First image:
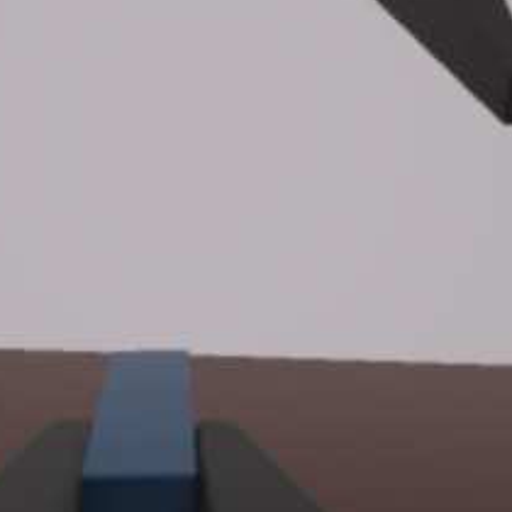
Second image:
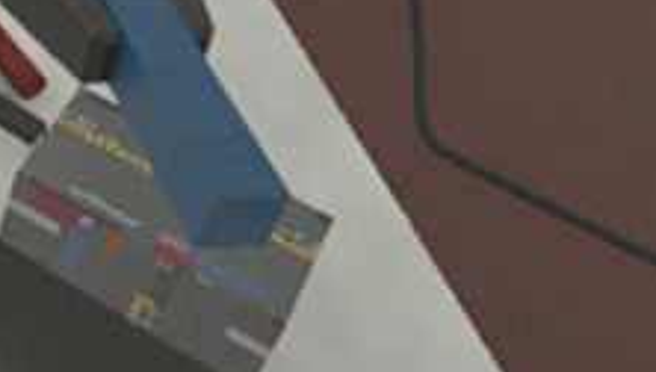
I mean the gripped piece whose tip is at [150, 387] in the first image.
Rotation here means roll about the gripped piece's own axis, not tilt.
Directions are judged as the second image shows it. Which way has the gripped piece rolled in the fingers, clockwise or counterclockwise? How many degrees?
2 degrees clockwise
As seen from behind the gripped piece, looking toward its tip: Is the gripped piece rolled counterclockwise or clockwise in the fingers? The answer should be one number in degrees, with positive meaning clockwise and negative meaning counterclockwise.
-2
